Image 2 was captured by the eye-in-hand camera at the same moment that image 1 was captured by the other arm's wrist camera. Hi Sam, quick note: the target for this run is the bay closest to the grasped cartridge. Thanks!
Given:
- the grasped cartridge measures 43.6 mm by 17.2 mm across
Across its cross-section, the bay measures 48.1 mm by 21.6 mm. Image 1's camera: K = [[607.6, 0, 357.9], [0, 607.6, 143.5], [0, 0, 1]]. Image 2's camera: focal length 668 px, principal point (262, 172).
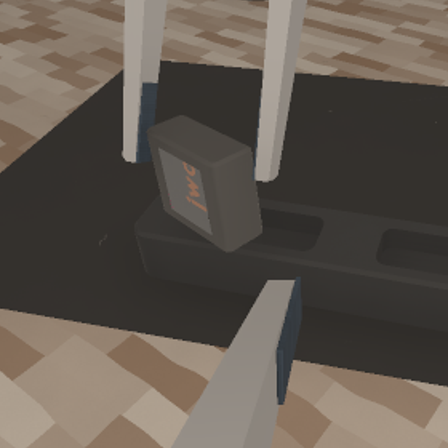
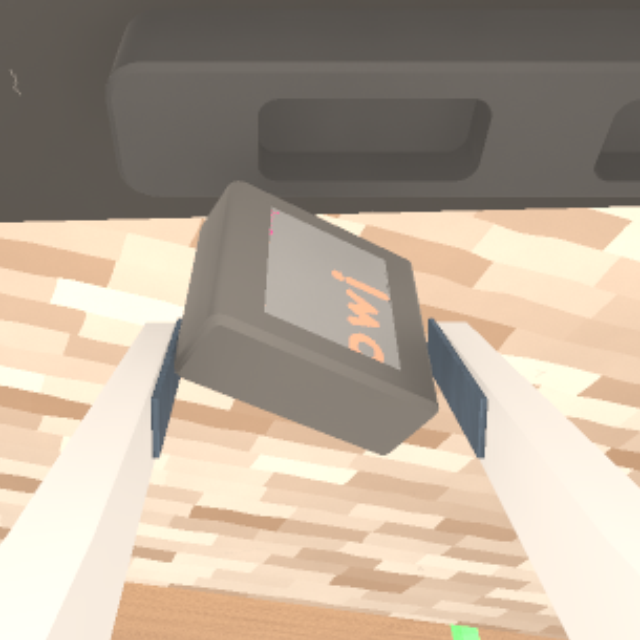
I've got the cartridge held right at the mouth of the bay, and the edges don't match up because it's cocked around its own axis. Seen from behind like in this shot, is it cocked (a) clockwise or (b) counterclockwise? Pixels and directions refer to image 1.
a
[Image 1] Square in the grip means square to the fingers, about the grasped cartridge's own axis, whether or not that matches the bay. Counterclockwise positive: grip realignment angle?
+29°
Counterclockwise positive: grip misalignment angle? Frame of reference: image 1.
-29°
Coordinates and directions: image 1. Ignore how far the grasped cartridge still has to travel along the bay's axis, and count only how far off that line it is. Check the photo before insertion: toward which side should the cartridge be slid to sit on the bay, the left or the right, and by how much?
The right, 20.0 mm
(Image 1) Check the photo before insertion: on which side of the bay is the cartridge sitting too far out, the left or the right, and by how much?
The left, 20.0 mm
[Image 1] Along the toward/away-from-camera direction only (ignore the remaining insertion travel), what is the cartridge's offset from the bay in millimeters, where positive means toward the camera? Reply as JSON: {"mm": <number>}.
{"mm": 8.7}
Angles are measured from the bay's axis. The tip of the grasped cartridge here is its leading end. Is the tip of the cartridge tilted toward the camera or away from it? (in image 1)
toward
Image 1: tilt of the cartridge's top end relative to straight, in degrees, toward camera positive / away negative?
-5°
